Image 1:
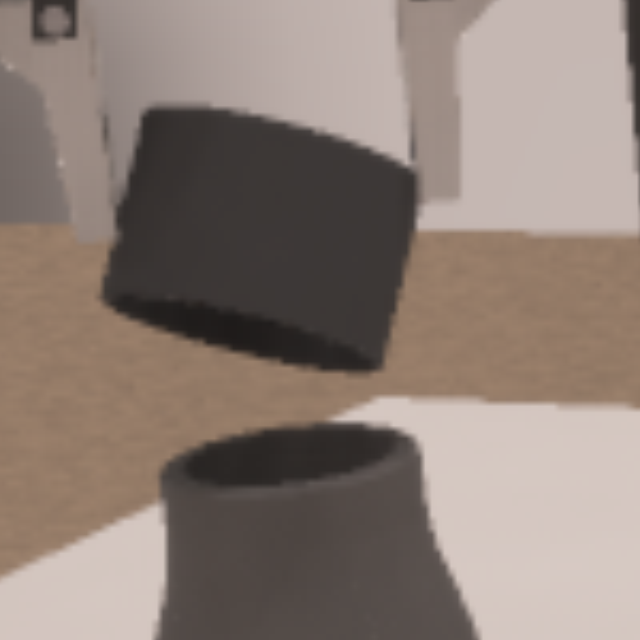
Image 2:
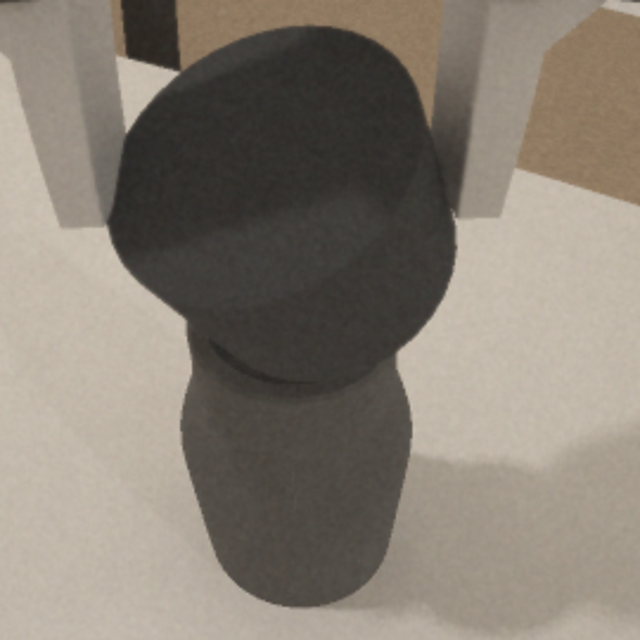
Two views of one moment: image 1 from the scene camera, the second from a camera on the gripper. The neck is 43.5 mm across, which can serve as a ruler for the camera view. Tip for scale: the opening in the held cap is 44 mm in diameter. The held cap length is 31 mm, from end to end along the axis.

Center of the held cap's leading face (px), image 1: (241, 334)
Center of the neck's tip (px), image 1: (288, 456)
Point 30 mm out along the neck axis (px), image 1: (265, 277)
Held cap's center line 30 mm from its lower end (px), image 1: (283, 157)
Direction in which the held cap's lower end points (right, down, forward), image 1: [-0.23, 0.97, -0.03]
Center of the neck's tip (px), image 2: (293, 315)
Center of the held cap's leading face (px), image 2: (321, 251)
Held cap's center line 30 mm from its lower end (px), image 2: (254, 150)
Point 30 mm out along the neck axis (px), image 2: (290, 191)
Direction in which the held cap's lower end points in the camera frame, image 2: [0.29, 0.57, 0.77]
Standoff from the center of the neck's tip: 20 mm
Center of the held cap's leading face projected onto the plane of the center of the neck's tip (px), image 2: (320, 330)
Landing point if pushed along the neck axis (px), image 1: (257, 453)
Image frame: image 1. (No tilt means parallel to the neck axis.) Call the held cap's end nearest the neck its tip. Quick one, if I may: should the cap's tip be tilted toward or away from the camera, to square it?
Away
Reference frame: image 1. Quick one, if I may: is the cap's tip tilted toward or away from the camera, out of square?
Toward
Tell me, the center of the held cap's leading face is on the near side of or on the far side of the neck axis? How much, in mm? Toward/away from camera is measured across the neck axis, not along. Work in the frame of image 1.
Far side, 4 mm
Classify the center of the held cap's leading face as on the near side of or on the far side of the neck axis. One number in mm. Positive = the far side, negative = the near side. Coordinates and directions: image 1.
4
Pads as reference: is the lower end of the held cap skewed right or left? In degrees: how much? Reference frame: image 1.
Left, 20°
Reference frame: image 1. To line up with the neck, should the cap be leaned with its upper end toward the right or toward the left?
Its upper end should be leaned toward the left.
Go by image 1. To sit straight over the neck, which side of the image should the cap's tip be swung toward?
Right
